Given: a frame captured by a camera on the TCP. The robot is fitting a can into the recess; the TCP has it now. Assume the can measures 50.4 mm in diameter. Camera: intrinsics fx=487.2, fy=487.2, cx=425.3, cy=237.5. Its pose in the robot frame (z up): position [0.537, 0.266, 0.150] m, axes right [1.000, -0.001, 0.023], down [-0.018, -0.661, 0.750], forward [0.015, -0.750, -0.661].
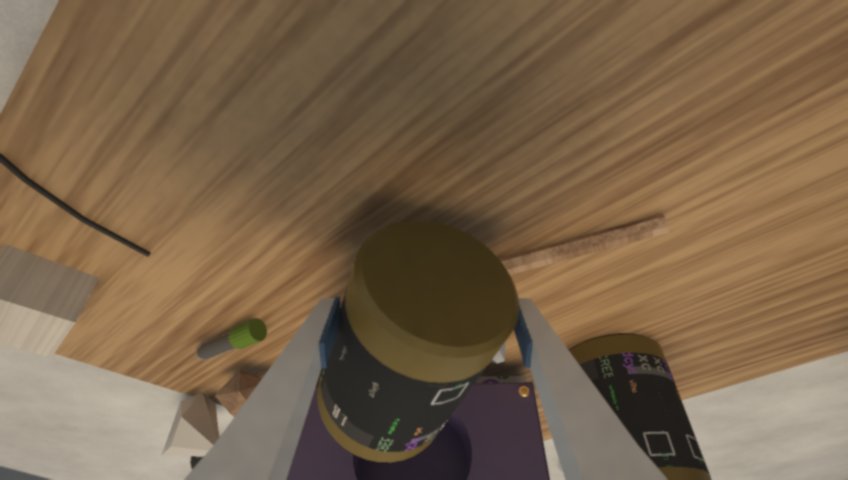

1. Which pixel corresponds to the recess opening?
(412, 450)
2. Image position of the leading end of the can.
(381, 397)
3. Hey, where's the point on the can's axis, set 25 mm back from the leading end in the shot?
(397, 365)
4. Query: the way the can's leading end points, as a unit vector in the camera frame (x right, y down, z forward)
[-0.29, 0.69, 0.67]
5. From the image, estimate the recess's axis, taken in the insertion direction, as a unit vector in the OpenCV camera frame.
[0.00, 0.66, 0.75]
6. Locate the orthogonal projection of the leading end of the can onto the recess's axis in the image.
(410, 417)
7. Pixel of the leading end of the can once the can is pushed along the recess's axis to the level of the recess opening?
(387, 432)
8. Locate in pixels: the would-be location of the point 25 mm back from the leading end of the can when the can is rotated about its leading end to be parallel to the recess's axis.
(376, 368)
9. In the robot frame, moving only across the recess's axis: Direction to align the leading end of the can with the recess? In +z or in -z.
+z
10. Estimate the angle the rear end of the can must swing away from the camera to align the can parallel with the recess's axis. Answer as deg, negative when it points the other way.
-2
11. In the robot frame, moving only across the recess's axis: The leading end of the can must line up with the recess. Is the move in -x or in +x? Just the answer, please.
+x
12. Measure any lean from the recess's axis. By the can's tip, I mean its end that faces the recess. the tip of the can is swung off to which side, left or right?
left
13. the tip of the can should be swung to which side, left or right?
right
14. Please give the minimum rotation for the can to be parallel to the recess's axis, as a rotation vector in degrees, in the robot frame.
[4, 0, 17]
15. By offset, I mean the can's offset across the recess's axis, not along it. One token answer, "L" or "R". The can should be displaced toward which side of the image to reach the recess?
R
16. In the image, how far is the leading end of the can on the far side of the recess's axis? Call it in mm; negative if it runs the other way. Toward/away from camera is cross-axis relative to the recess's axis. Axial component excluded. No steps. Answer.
9.5
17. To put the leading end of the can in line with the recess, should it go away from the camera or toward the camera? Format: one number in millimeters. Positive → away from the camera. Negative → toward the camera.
-9.5
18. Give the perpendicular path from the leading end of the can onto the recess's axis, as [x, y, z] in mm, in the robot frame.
[11.2, 0.0, 8.1]
